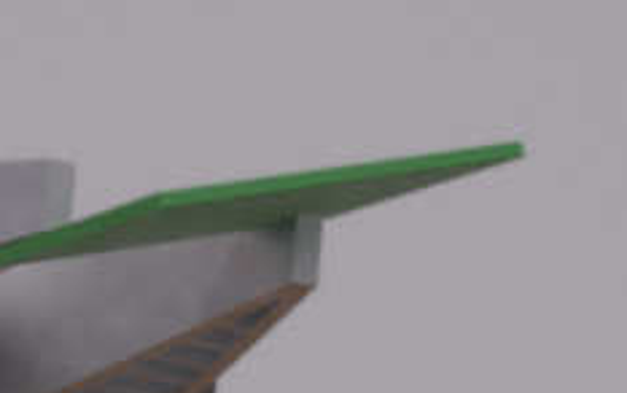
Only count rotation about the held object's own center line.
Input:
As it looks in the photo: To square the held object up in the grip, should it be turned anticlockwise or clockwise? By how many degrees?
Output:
17.7 degrees clockwise
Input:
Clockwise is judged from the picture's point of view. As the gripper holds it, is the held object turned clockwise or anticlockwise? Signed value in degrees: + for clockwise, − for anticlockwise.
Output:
-17.7
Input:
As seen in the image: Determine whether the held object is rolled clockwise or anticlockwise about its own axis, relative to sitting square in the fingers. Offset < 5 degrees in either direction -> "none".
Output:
anticlockwise
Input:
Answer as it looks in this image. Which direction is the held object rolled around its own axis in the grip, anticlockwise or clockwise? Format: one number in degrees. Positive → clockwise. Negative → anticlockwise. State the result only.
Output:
-17.7
